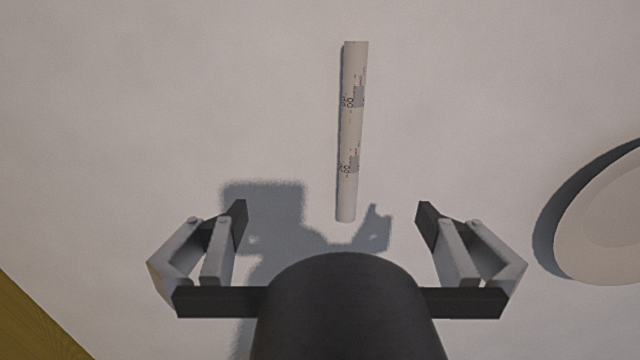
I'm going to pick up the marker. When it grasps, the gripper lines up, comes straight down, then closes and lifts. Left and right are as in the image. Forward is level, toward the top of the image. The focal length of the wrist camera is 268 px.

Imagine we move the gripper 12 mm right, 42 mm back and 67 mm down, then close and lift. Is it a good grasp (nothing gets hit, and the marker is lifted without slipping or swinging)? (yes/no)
yes

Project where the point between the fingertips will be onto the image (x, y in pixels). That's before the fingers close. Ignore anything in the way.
(340, 207)

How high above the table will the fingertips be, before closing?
6 mm
